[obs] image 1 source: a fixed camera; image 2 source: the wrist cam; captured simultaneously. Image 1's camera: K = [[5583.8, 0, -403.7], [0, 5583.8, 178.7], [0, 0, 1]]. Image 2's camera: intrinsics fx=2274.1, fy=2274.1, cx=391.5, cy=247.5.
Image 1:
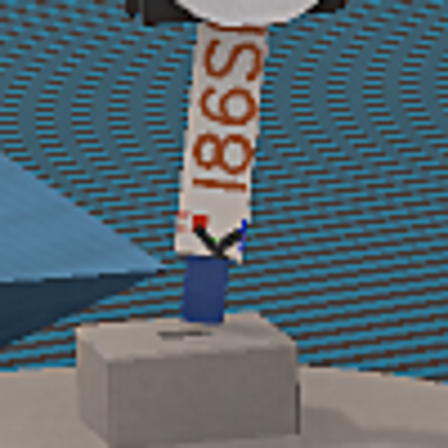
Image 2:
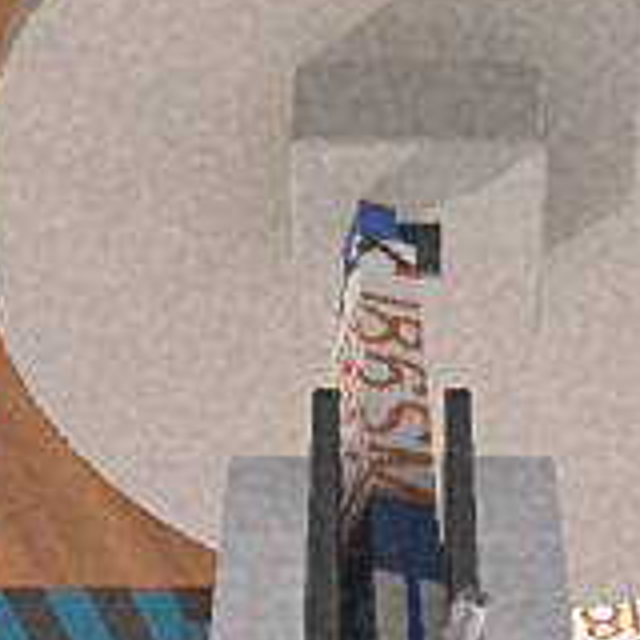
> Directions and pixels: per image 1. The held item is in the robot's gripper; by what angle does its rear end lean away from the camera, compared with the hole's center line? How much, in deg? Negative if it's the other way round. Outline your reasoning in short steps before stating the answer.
If it were straight, the held item would be seen about 79° from end-on
It's seen about 79° from end-on
Its rear end leans 79 - 79 = 0°
=> 0

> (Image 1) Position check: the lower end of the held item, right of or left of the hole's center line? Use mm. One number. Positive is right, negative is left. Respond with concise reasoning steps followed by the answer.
Tip at (201, 320), hole at (184, 333)
Gap along the axis ≈ 0.4 mm
Pushed straight in, it lands at (201, 325)
Its miss has a component of 17.6 px right
Scale that way ≈ 10.38 px/mm
Offset = 17.6 / 10.38 = 1.7 mm
=> 1.7

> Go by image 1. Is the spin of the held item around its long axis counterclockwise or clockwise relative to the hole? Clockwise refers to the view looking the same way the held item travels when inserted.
Clockwise

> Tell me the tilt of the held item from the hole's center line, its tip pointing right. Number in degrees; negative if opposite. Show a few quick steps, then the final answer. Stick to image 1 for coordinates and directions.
Tip at (201, 320)
20 mm back along its center line: (223, 119)
If it were straight, that would be at (193, 117)
The difference has a component of 29.9 px right
At about 10.42 px/mm, that's 29.9 / 10.42 = 2.9 mm
Its rear end leans asin(2.9 / 20) = 8° that way, so its tip points left
=> -8

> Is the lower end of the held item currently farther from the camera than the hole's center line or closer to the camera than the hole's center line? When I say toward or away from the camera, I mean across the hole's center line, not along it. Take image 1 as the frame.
Farther

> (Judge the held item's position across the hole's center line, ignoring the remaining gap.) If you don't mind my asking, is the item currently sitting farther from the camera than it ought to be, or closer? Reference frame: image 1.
farther
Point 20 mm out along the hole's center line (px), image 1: (176, 129)
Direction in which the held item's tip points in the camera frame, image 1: [-0.08, 0.98, 0.18]
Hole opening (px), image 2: (418, 251)
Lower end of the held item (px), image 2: (368, 227)
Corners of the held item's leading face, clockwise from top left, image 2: (358, 197), (395, 205), (378, 256), (342, 248)
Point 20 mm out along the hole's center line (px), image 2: (420, 461)
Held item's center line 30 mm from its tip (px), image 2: (385, 506)
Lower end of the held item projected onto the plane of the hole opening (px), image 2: (368, 223)

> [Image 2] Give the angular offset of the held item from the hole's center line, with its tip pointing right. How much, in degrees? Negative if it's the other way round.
-2
